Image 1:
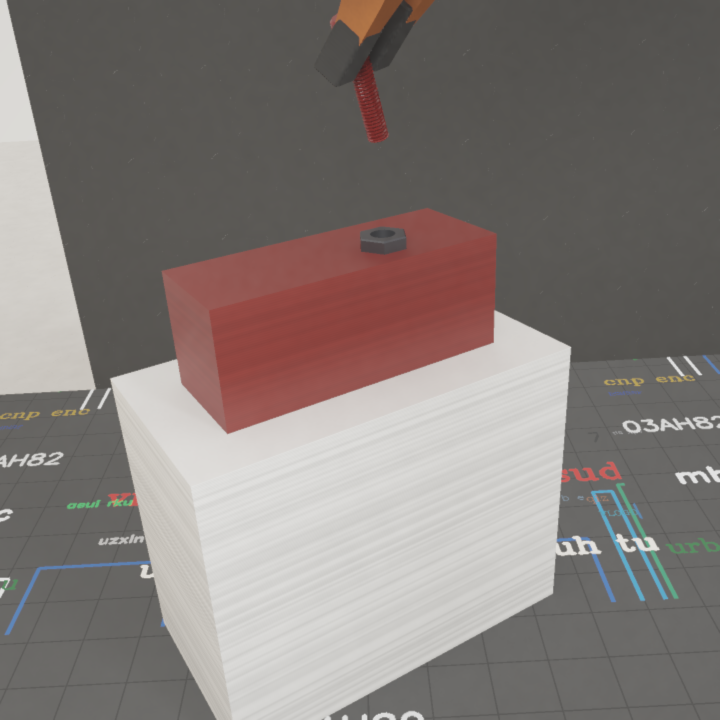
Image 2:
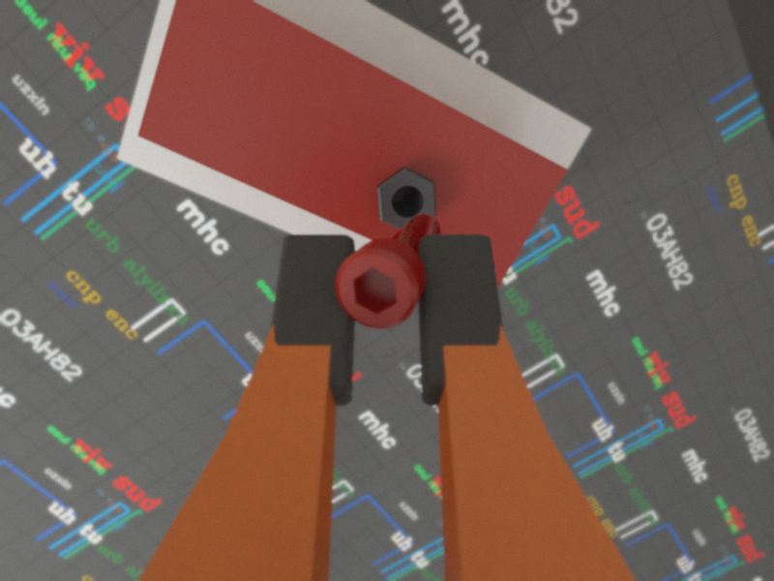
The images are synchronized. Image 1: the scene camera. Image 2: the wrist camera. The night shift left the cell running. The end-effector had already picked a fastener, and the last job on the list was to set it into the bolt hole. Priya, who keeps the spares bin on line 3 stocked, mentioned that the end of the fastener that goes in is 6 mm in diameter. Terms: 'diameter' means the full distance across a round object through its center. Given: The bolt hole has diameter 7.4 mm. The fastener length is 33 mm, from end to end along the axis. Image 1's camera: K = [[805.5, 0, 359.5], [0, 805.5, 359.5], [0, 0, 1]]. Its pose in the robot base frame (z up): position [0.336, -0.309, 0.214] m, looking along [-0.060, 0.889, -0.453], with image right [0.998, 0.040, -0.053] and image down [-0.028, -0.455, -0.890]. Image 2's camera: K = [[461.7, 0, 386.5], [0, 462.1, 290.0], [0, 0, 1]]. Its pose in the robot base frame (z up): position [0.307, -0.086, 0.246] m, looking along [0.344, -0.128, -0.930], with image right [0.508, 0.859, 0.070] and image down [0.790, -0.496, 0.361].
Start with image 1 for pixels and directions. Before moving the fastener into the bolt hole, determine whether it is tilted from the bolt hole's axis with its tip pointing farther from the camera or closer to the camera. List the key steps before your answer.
If it were straight, the fastener would be seen about 78° from end-on
It's seen about 65° from end-on
Its rear end leans 78 - 65 = 13° closer to the camera, so its tip points farther from the camera
So: farther
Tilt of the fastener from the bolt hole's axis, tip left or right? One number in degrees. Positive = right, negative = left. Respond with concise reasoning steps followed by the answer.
Tip at (378, 137)
10 mm back along its center line: (369, 103)
If it were straight, that would be at (376, 99)
The difference has a component of 7.2 px left
At about 3.75 px/mm, that's 7.2 / 3.75 = 1.9 mm
Its rear end leans asin(1.9 / 10) = 11° that way, so its tip points right
So: +11
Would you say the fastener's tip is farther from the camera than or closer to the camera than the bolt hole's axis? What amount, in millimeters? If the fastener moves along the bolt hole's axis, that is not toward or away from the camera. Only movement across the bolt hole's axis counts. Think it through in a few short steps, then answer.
Image 1: tip at (378, 137), bolt hole at (382, 233)
Image 2: tip at (424, 230), bolt hole at (407, 201)
Let g be the gap along the axis, d the offset away from image 1's camera, and s the offset to the right in image 1
s ≈ -0.1 mm
In image 1 it looks 26.0 mm out along the axis: 0.95 g + 0.31 d = 26.0
In image 2 it looks -0.1 mm across the axis (right is positive): 1.0 d = -0.1
Solving: g = 27.4 mm, d = -0.1 mm
So: closer, 0.1 mm
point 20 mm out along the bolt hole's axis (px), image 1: (379, 164)
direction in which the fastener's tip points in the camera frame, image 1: [0.25, 0.73, 0.63]
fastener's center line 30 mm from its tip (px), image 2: (382, 281)
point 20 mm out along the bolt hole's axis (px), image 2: (419, 221)
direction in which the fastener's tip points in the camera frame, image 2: [0.23, -0.32, 0.92]
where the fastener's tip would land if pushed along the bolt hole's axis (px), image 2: (407, 201)
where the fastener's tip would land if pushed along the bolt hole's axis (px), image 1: (382, 233)
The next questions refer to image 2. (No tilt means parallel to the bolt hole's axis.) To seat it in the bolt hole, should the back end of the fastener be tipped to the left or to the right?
right
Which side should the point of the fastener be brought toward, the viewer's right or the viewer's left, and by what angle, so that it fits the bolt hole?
The viewer's left, 18°
